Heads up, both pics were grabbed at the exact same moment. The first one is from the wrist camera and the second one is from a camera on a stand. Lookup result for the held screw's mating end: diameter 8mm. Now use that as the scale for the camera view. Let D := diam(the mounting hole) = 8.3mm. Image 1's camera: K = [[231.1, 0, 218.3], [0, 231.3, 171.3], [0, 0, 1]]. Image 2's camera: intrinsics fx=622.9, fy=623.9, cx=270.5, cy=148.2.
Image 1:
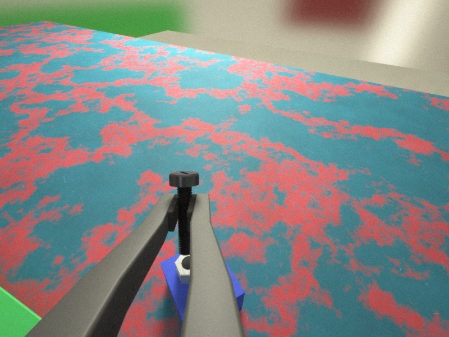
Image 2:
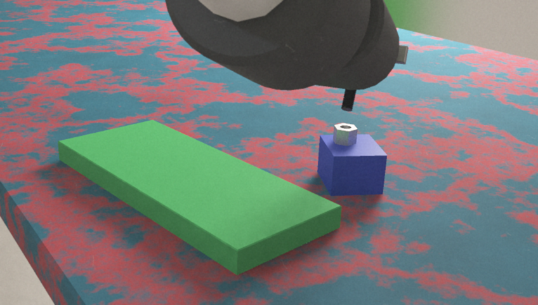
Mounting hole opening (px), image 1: x=188, y=262
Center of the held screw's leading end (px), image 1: x=186, y=252
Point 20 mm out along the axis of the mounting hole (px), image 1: x=185, y=243
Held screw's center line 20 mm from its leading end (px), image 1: x=185, y=215
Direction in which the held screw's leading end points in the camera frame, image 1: [0.01, 0.99, 0.13]
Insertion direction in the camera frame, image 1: [0.00, 0.75, 0.66]
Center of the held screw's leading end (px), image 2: x=346, y=109
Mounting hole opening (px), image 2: x=345, y=127
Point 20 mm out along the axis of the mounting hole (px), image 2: x=348, y=98
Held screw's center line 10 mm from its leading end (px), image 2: x=349, y=95
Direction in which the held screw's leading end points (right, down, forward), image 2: [-0.22, 0.95, -0.20]
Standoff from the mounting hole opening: 12.4 mm
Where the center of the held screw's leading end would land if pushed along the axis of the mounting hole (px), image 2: x=345, y=127
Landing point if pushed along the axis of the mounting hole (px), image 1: x=188, y=263

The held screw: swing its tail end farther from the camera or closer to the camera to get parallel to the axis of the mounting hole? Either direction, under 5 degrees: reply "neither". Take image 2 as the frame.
Closer

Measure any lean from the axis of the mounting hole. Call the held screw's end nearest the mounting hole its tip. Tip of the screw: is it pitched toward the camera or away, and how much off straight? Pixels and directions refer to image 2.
Toward, 33°

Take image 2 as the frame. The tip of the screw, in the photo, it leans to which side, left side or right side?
left

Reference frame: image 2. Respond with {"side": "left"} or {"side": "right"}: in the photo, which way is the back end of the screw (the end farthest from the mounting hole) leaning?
{"side": "right"}

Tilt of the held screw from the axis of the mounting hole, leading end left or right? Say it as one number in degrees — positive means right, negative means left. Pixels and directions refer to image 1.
-8

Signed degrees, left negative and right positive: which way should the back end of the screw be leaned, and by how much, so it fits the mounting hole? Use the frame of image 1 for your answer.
-8°
